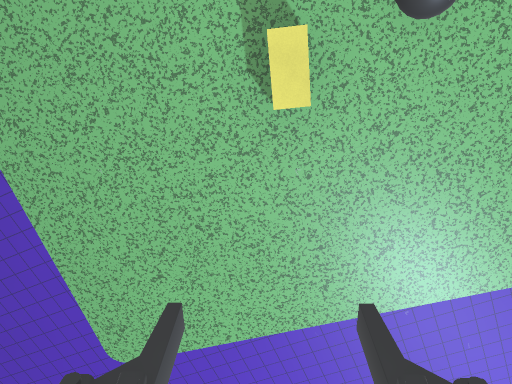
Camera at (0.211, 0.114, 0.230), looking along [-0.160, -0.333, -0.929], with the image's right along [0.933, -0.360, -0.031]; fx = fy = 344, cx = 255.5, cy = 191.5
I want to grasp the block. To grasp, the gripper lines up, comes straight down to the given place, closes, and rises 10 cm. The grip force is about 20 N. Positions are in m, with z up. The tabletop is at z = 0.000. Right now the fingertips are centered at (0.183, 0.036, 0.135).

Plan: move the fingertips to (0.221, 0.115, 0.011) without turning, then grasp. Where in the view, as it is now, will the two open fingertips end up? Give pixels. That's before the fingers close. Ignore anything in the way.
(232, 48) and (335, 45)

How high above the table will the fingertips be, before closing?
0.011 m

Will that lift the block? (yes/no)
yes

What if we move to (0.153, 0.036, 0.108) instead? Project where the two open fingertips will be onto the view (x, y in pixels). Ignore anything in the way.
(136, 290) and (274, 290)

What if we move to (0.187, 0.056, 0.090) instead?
(194, 208) and (329, 207)

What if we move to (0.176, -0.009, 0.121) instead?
(220, 373) and (360, 375)

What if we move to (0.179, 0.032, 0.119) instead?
(188, 295) and (341, 295)
